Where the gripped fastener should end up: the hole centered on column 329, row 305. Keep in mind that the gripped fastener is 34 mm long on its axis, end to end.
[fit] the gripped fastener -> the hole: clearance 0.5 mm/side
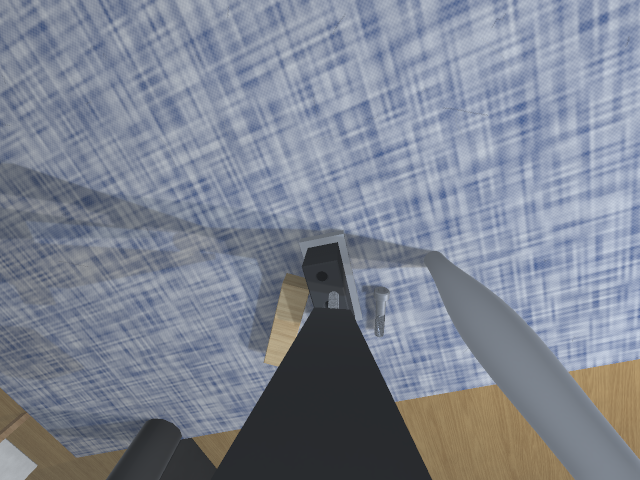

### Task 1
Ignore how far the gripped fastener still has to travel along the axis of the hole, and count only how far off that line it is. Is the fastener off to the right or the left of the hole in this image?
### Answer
The right
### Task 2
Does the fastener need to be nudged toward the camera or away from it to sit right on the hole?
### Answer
Away from it
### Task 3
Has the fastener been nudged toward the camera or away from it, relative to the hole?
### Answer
Toward it
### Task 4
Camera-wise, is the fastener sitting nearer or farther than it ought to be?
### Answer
nearer
